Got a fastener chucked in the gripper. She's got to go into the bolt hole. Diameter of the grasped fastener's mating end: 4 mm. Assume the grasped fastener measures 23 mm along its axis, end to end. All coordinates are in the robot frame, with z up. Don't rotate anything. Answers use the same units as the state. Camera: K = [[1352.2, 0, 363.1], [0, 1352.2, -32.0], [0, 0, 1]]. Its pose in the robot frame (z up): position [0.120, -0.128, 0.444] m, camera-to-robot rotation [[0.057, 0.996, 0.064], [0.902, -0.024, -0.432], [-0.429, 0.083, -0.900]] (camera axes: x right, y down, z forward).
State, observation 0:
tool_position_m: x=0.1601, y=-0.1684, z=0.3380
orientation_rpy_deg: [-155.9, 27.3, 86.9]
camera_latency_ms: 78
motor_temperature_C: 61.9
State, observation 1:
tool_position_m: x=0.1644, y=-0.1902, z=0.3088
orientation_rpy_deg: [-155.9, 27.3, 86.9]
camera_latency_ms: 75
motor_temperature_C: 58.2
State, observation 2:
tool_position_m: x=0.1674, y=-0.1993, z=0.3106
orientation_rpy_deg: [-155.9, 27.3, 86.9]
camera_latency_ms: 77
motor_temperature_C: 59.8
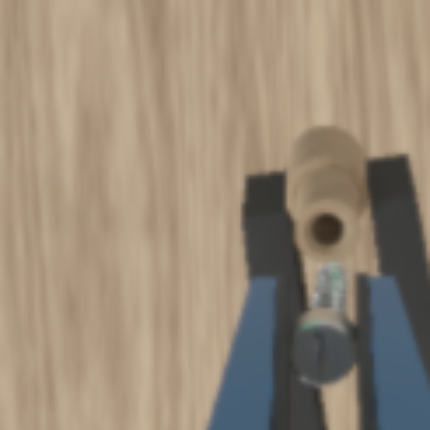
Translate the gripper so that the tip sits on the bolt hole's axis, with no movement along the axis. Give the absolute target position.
x=0.1652, y=-0.1996, z=0.3109
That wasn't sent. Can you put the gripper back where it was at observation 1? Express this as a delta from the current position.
x=-0.0030, y=0.0091, z=-0.0018
